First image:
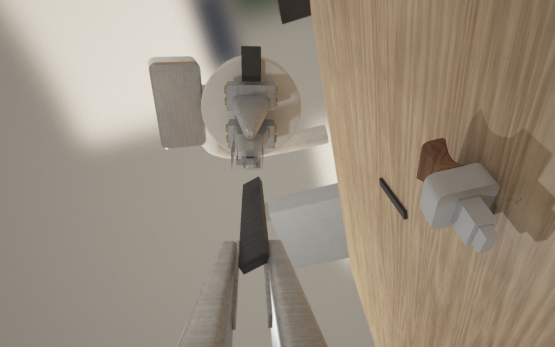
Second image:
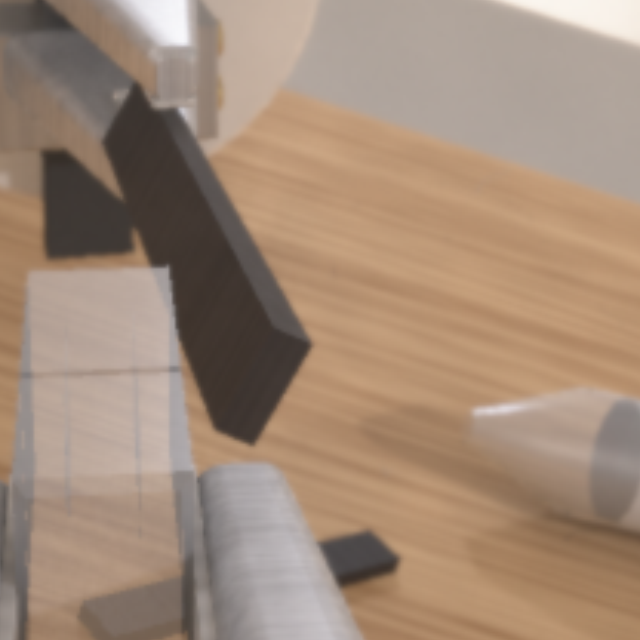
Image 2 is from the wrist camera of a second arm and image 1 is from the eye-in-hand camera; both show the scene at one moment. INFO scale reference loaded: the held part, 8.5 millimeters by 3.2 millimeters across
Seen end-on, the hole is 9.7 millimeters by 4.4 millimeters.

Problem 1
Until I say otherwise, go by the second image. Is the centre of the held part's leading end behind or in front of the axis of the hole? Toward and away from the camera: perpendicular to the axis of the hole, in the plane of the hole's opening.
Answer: Behind
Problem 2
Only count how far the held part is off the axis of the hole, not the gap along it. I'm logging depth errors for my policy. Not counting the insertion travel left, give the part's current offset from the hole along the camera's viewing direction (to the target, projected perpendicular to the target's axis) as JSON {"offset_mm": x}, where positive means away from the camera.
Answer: {"offset_mm": 4}
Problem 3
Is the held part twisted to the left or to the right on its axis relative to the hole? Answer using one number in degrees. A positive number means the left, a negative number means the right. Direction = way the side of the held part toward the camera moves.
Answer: -29
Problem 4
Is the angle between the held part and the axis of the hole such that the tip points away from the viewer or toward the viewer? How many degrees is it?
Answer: 0°
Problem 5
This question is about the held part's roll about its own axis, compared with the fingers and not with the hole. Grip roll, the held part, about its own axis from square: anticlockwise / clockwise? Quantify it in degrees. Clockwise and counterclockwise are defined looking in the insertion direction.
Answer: Anticlockwise, 29°
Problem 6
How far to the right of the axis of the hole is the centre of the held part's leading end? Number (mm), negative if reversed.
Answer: 11
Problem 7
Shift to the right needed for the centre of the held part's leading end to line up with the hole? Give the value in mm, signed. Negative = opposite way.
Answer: -11
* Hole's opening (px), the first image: [247, 160]
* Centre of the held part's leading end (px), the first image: [252, 183]
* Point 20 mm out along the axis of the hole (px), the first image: [246, 180]
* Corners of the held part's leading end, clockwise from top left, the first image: [242, 184], [258, 176], [262, 181], [246, 190]
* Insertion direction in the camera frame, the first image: [-0.07, -0.42, 0.90]
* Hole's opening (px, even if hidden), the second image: [100, 368]
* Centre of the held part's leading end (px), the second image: [263, 387]
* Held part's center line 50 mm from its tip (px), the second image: [152, 154]
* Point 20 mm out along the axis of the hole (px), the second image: [98, 250]
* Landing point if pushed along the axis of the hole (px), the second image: [264, 392]
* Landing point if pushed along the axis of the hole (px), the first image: [252, 182]
